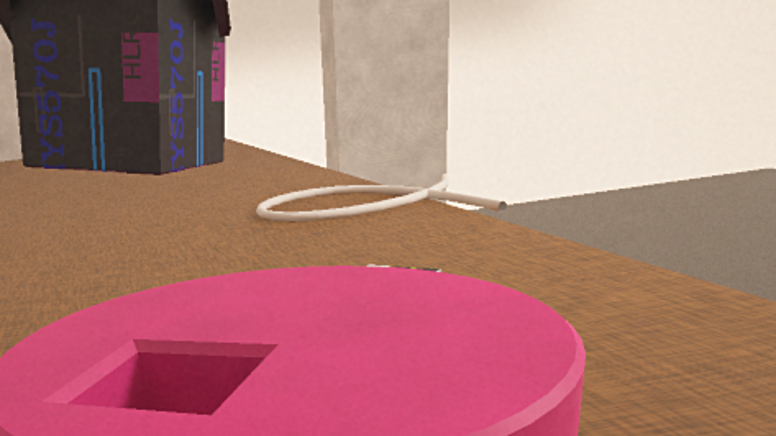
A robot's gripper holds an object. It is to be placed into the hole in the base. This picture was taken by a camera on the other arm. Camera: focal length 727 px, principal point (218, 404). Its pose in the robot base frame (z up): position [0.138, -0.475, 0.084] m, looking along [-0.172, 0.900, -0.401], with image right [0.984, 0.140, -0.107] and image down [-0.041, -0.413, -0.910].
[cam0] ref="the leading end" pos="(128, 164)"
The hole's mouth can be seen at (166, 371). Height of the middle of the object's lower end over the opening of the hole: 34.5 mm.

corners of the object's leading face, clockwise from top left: (22, 167), (103, 156), (224, 162), (160, 175)
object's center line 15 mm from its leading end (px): (125, 66)
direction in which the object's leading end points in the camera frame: [-0.01, 0.92, 0.40]
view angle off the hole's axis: 69°
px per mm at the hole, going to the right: 5.7
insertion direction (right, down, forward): [0.11, 0.91, 0.40]
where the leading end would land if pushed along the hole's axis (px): (157, 357)
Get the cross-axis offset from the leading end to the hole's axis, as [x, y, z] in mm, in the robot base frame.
[3.1, -7.3, 0.0]
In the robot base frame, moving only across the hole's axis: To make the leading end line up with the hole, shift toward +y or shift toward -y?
-y
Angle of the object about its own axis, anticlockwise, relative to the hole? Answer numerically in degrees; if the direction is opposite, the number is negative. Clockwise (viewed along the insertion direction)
0
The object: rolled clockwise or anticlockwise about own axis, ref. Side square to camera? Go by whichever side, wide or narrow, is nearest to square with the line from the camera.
clockwise
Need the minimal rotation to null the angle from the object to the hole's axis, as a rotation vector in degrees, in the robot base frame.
[1, -7, 0]
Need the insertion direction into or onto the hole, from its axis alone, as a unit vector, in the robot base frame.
[0.00, 0.00, -1.00]
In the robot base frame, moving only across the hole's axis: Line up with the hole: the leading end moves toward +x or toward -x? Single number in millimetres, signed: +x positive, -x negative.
+3.1
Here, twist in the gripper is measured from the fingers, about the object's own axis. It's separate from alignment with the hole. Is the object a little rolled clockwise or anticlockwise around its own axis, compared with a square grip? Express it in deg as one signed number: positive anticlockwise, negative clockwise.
-21
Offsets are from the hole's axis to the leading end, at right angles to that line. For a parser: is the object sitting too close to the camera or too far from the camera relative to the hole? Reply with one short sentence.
It is too far from the camera.
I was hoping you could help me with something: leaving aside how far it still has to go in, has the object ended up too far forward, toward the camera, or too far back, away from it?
back
